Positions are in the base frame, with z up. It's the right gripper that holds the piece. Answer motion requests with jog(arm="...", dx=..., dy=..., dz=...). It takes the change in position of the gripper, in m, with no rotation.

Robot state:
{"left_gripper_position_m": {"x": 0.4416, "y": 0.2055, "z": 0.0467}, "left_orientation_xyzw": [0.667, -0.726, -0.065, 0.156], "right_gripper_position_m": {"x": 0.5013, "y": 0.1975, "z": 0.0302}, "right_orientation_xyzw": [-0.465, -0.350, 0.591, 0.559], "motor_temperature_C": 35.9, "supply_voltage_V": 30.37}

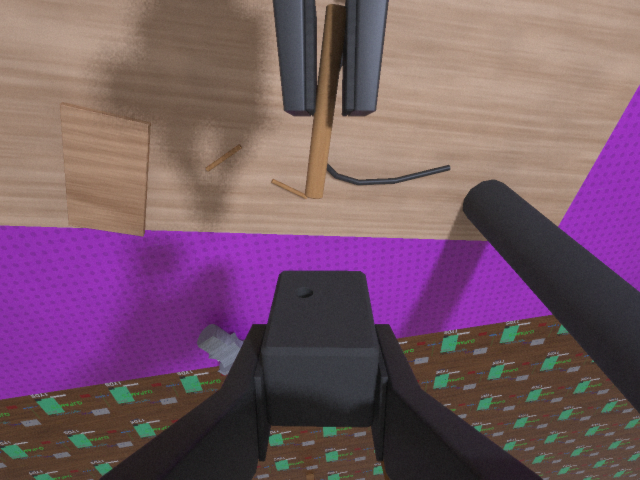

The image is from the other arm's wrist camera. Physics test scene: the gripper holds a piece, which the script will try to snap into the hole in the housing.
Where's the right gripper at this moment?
{"x": 0.5013, "y": 0.1975, "z": 0.0302}
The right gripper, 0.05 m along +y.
jog(arm="right", dx=0.0000, dy=0.0500, dz=0.0000)
